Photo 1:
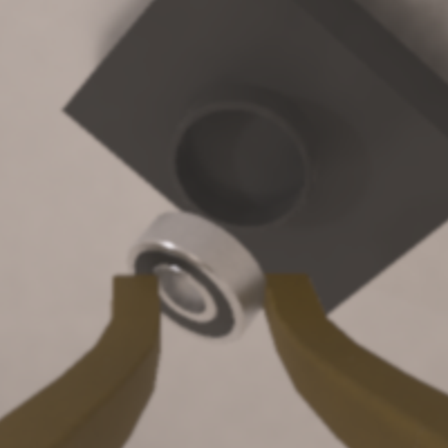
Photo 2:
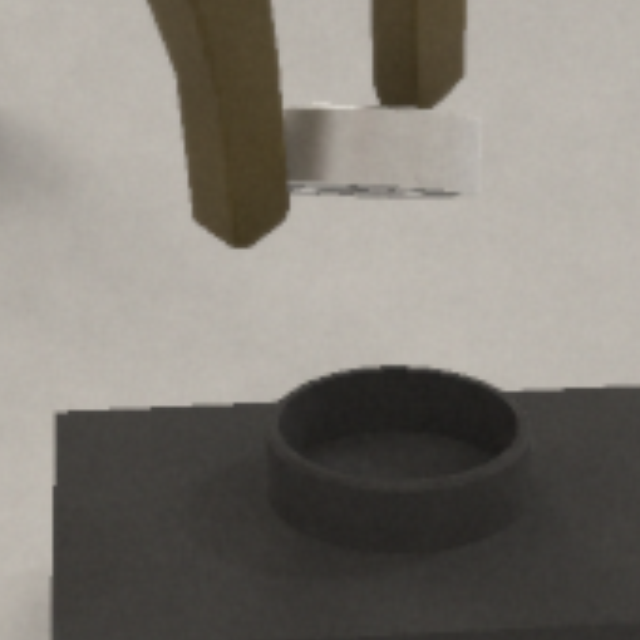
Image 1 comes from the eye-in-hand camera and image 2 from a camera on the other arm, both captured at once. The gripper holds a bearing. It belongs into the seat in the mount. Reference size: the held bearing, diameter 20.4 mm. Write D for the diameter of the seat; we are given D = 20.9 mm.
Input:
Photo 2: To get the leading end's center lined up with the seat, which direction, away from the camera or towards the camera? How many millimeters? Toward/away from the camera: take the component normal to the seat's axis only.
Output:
3.0 mm towards
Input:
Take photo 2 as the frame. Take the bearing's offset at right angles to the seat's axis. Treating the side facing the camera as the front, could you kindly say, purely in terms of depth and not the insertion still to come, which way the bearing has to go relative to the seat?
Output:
Toward the front
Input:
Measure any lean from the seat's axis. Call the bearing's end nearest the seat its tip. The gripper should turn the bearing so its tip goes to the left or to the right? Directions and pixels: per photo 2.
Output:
So the tip goes to the right.
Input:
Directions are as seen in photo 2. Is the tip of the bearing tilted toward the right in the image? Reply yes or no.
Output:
no
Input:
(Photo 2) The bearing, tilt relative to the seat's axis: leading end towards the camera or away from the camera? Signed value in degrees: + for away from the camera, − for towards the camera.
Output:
-25
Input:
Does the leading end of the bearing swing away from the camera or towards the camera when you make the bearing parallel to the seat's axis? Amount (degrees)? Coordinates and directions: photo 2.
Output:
25 deg away
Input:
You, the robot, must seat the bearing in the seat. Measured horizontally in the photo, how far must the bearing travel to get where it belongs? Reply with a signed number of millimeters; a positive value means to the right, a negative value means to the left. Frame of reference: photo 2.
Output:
+3.5 mm
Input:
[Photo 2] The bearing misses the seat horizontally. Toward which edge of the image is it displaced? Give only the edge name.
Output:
left
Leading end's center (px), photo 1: [207, 264]
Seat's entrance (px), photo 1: [239, 169]
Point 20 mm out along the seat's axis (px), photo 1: [206, 236]
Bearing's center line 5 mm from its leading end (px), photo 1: [188, 288]
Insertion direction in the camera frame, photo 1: [0.31, -0.54, 0.78]
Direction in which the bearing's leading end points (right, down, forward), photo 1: [0.58, -0.67, 0.47]
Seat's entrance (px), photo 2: [398, 422]
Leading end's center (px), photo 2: [358, 191]
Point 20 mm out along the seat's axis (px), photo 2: [400, 209]
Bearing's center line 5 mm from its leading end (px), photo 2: [361, 132]
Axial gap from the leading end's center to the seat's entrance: 20.4 mm
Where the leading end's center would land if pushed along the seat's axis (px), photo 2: [358, 406]
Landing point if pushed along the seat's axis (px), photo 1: [240, 195]
